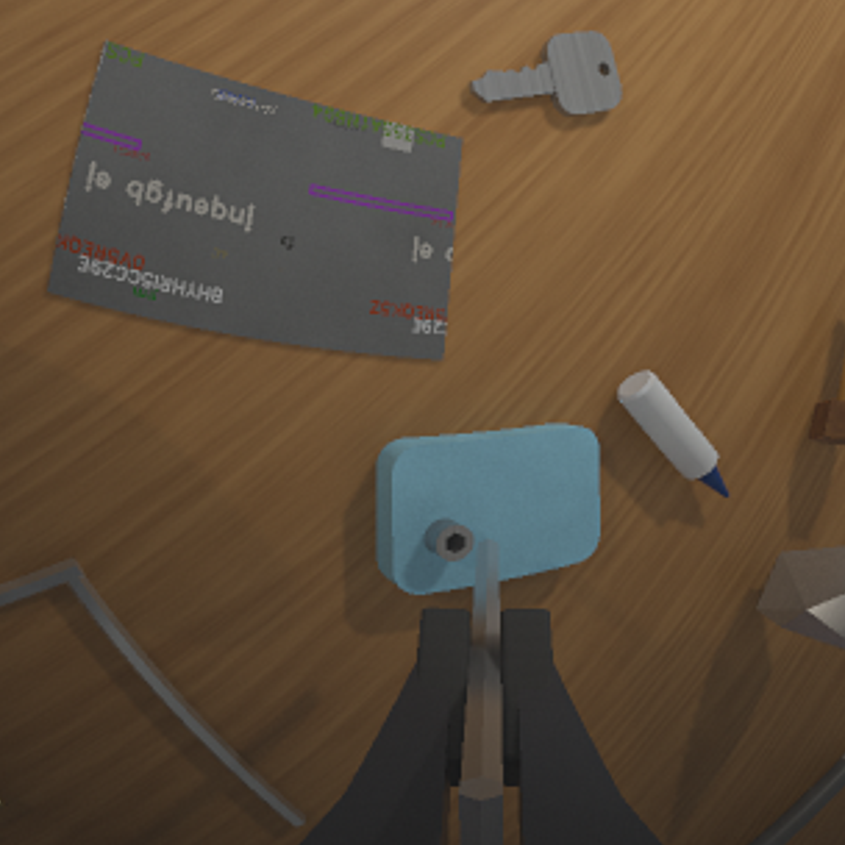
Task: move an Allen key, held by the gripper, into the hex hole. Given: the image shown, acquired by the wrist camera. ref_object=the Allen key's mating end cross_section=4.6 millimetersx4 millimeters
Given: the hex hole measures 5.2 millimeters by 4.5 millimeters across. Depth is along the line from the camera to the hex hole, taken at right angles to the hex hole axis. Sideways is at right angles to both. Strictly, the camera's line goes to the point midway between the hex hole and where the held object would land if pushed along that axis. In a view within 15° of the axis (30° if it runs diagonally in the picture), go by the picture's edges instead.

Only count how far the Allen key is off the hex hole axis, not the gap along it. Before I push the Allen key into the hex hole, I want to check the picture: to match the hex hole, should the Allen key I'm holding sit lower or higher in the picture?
lower

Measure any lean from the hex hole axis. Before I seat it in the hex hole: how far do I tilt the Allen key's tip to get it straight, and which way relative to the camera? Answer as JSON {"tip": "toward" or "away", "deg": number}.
{"tip": "toward", "deg": 25}

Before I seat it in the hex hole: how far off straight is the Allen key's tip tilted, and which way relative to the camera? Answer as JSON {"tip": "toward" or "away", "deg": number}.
{"tip": "away", "deg": 25}

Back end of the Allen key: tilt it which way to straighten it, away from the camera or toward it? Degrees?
Away from the camera, 25°

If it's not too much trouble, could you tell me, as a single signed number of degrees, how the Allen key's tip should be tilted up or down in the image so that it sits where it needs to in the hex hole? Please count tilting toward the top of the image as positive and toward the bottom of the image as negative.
-19°

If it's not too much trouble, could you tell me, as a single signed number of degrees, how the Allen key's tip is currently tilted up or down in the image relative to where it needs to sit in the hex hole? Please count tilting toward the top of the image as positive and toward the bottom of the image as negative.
+19°

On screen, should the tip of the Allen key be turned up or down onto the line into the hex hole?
down
